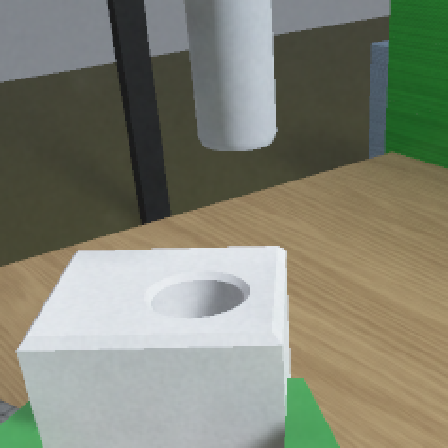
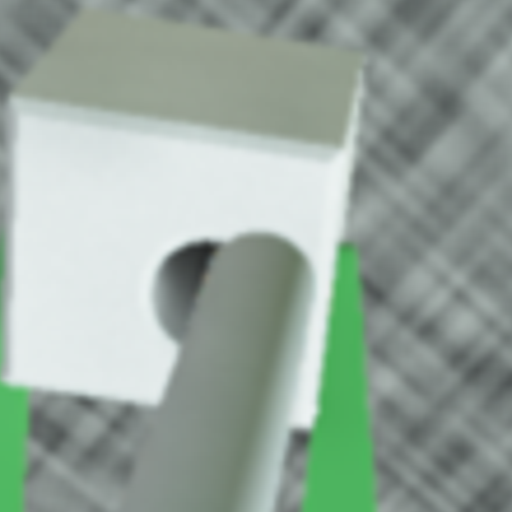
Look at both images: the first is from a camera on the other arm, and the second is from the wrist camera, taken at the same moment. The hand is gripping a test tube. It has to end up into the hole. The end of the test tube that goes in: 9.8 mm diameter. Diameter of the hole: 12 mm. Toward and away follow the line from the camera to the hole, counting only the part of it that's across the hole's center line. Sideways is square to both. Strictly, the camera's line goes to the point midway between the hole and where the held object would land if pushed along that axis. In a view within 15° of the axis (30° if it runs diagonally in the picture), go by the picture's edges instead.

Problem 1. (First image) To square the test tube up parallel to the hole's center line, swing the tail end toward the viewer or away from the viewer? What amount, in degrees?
0°
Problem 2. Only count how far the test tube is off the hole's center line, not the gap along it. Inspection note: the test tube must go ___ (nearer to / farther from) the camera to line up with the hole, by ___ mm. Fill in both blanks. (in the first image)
Nearer to, 7.6 mm
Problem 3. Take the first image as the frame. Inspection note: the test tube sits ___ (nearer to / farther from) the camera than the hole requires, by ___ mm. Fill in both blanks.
Farther from, 7.6 mm
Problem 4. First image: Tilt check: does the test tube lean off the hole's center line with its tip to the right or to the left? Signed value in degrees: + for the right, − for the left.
0
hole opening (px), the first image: (197, 293)
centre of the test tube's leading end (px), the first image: (237, 141)
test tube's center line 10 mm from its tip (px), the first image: (231, 52)
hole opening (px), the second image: (209, 302)
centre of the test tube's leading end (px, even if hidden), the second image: (263, 281)
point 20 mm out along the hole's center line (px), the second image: (183, 376)
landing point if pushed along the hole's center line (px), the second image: (278, 226)
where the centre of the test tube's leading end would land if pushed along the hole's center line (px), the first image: (246, 265)
